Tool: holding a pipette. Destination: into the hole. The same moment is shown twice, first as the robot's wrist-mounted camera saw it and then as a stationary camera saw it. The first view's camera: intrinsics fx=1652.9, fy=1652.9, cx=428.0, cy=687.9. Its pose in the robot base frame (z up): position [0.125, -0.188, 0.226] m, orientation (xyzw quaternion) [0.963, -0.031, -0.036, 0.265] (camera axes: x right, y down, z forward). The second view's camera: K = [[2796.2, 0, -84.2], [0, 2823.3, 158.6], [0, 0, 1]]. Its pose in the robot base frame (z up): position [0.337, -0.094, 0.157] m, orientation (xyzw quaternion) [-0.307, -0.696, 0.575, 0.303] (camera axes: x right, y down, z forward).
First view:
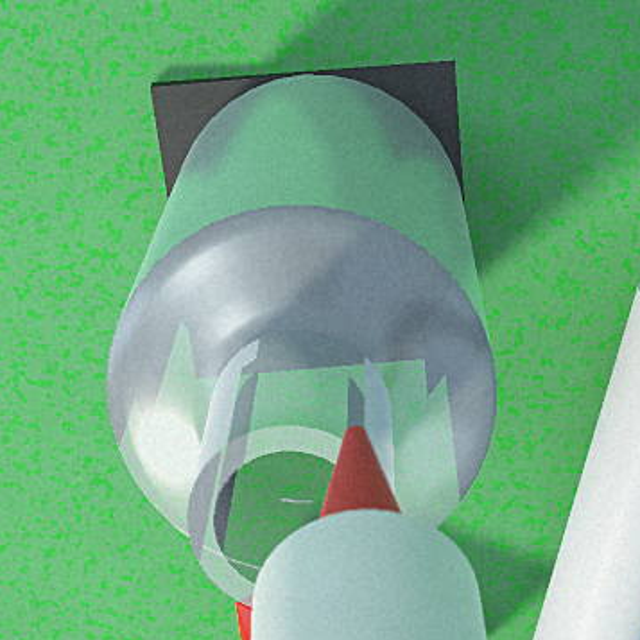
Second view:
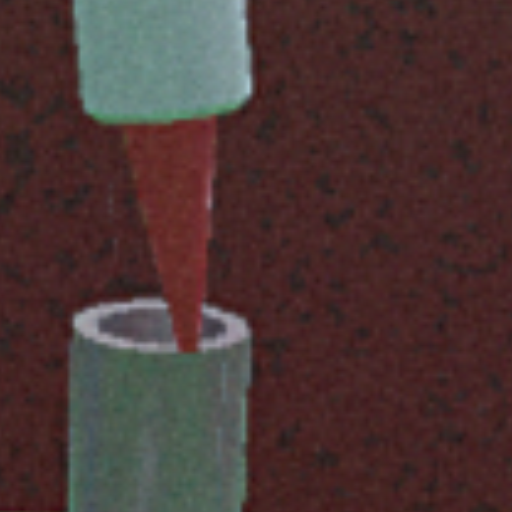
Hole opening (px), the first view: (291, 523)
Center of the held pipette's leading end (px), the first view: (355, 435)
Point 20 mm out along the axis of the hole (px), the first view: (281, 634)
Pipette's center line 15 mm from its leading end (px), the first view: (361, 532)
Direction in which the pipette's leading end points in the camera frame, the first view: [-0.07, -0.61, 0.79]
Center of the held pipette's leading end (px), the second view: (189, 350)
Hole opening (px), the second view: (161, 325)
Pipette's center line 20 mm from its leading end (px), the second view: (171, 149)
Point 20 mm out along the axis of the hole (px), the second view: (167, 132)
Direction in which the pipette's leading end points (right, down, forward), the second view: [0.10, 0.98, 0.16]
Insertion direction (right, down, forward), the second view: [-0.01, 0.98, 0.22]
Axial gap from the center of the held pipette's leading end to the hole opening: 0 mm
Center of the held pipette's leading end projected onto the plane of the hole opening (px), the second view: (188, 353)
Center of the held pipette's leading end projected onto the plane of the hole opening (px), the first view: (355, 434)
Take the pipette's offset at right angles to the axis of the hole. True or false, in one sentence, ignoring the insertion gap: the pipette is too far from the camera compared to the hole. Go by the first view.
False, it is not too far from the camera.
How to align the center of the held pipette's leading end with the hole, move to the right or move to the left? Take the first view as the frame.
Left
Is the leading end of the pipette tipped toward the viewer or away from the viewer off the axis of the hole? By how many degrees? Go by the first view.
7° toward
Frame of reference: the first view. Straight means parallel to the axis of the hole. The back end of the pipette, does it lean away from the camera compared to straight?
Yes
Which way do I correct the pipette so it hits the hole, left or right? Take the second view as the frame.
left
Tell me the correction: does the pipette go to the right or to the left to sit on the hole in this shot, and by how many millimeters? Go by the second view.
To the left, 3 millimeters
